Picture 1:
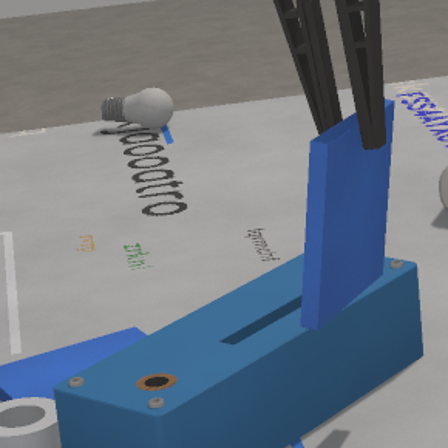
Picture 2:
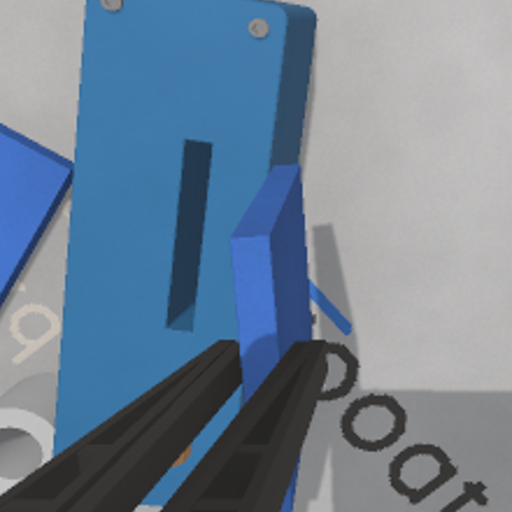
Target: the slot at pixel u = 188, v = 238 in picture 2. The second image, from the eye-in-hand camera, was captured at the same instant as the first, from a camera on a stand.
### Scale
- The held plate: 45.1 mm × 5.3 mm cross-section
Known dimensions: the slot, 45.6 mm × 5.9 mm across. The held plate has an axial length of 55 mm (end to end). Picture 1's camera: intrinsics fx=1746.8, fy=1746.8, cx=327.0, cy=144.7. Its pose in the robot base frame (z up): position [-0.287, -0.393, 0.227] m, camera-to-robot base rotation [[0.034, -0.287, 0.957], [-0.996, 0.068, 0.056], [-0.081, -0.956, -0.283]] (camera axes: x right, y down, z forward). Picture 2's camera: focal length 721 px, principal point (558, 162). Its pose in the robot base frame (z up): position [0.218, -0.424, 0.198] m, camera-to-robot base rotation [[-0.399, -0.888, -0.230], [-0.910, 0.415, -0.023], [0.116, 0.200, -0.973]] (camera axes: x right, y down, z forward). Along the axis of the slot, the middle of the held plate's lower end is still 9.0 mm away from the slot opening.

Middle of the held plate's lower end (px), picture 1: (343, 300)
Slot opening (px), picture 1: (274, 315)
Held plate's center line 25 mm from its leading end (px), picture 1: (347, 220)
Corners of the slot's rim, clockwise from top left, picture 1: (218, 341), (312, 288), (327, 291), (233, 344)
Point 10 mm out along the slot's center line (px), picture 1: (271, 284)
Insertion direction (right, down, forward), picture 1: [0.08, 0.96, 0.28]
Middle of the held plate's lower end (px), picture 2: (295, 264)
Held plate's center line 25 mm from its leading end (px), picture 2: (283, 307)
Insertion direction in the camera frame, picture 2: [-0.12, -0.20, 0.97]
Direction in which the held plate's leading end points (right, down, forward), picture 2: [-0.26, -0.19, 0.95]
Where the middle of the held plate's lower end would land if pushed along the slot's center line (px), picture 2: (304, 251)
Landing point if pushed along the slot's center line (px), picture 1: (345, 328)
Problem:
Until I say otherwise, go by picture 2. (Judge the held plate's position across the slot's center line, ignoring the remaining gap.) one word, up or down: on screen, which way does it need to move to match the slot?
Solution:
up
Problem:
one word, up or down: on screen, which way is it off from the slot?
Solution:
down
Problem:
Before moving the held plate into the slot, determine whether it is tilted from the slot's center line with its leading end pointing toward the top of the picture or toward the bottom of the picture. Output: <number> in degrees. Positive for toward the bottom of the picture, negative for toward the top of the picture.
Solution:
0
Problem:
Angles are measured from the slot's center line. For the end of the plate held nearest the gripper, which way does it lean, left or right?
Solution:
right
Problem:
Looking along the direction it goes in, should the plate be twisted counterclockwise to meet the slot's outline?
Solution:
No.
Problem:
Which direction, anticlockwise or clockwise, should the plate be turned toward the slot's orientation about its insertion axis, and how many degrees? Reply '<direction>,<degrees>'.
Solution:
clockwise,11
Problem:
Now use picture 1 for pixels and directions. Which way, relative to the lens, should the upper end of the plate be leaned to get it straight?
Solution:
Away from the lens
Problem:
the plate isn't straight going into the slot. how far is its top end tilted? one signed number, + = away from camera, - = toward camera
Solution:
-3°
